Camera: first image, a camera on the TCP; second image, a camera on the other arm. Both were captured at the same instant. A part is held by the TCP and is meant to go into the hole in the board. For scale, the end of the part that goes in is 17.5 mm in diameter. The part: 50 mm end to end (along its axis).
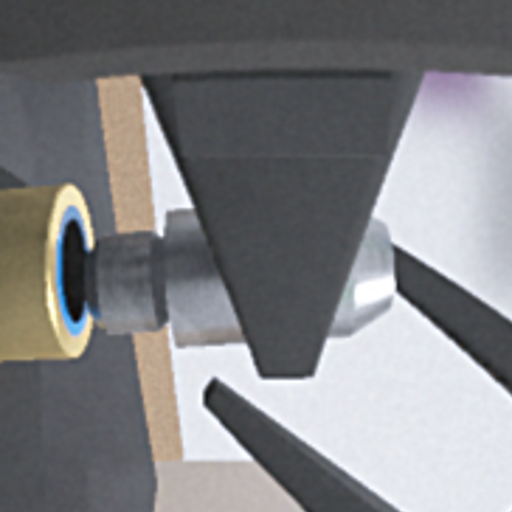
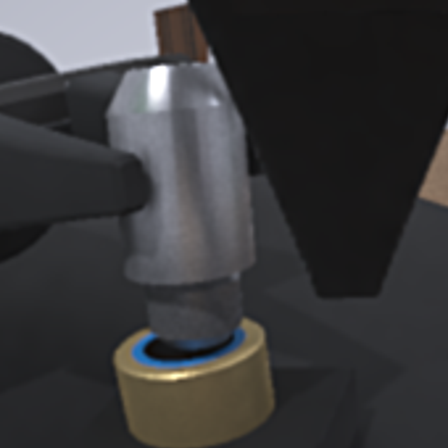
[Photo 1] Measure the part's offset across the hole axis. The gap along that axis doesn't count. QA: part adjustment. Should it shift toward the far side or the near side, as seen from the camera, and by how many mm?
Near side, 3 mm
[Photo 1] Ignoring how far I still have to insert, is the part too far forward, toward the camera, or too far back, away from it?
It's too far back.
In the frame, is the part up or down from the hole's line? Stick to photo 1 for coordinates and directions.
It's down from the line in the frame.
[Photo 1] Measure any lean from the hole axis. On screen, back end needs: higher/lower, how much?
Lower, 3°
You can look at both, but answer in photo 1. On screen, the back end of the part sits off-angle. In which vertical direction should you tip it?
Down
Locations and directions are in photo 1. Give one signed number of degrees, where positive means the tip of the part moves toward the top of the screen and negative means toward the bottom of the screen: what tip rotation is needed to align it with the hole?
3
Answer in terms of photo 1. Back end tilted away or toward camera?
away
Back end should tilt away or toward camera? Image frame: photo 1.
toward
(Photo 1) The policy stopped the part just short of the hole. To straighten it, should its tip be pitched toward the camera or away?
Its tip should be pitched away from the camera.
